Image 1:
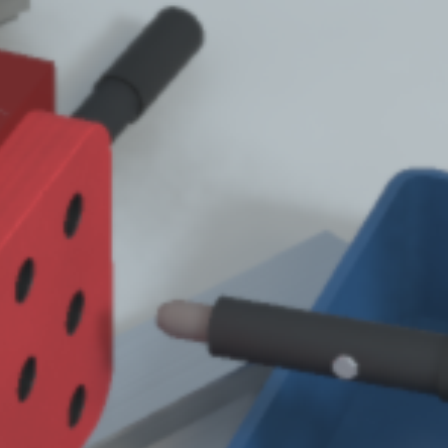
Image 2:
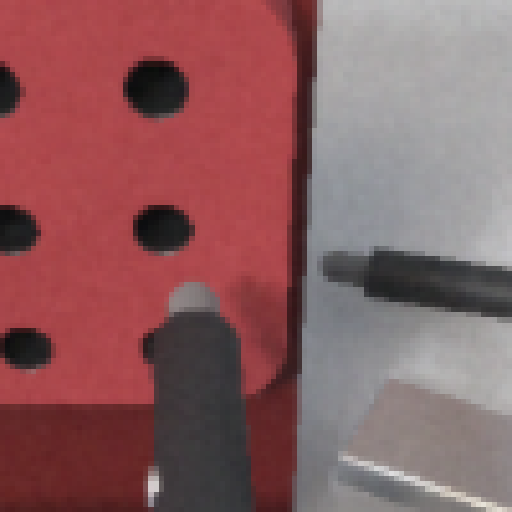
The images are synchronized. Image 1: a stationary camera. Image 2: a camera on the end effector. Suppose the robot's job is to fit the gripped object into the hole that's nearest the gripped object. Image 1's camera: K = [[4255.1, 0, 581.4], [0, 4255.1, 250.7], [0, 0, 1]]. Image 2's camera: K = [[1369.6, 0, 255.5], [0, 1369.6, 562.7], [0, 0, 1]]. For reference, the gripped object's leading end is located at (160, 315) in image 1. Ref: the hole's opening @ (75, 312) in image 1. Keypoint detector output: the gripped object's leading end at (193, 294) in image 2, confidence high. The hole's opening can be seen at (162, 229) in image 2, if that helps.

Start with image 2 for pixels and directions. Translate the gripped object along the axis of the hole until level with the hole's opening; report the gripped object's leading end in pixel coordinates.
(193, 227)

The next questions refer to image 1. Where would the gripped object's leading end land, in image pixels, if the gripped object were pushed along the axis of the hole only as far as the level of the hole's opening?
(84, 297)

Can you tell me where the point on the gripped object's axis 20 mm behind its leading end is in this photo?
(284, 337)

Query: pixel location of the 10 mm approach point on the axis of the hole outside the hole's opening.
(136, 327)

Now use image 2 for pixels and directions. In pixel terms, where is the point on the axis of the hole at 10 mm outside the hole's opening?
(161, 283)

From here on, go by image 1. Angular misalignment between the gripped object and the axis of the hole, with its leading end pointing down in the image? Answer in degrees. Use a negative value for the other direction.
3

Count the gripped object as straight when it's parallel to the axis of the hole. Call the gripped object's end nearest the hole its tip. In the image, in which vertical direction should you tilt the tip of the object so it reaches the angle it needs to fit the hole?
Up

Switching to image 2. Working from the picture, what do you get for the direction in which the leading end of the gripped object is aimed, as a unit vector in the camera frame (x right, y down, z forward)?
[-0.06, -0.73, 0.69]

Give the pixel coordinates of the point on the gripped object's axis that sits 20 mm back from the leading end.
(199, 410)

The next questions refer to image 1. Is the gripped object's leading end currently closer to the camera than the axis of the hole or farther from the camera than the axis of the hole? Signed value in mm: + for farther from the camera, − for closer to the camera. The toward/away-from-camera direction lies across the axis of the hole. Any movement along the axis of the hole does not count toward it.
2.6

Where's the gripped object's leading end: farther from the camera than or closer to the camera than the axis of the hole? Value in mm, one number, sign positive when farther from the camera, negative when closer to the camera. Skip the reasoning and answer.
2.6
